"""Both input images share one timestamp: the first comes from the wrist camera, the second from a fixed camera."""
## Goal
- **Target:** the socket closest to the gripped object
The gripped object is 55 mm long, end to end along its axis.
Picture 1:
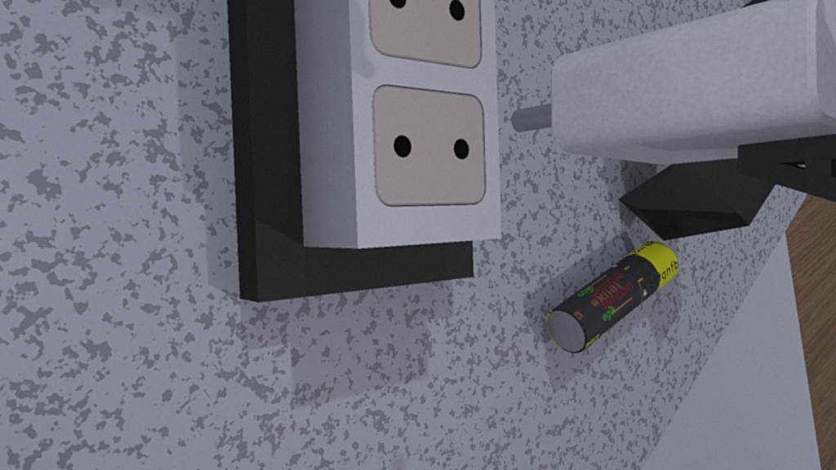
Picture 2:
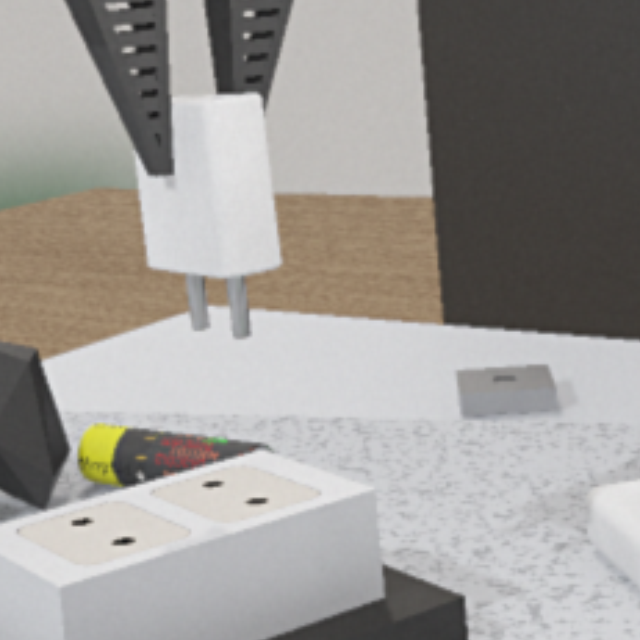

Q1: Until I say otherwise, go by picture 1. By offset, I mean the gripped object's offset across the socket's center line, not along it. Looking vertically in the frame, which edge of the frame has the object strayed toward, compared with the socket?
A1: The top edge
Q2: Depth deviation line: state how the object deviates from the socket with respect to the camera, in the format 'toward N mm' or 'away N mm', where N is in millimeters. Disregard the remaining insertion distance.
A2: toward 1 mm
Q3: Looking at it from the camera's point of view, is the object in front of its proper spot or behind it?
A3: front
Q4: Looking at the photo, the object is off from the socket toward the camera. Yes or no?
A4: Yes
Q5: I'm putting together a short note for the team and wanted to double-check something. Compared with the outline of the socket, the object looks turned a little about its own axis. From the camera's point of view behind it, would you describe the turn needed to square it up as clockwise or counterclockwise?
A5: Counterclockwise
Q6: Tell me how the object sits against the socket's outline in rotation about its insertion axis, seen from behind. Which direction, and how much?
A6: Clockwise, 2.2 degrees
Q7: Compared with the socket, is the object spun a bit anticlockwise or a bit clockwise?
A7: clockwise
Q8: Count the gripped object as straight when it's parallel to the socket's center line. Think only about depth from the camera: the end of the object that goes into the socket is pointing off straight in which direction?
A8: Toward the camera
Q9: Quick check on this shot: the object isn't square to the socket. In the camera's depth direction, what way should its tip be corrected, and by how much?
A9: Away from the camera, 2.6°
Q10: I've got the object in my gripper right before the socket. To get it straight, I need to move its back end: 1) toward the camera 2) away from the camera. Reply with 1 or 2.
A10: 1
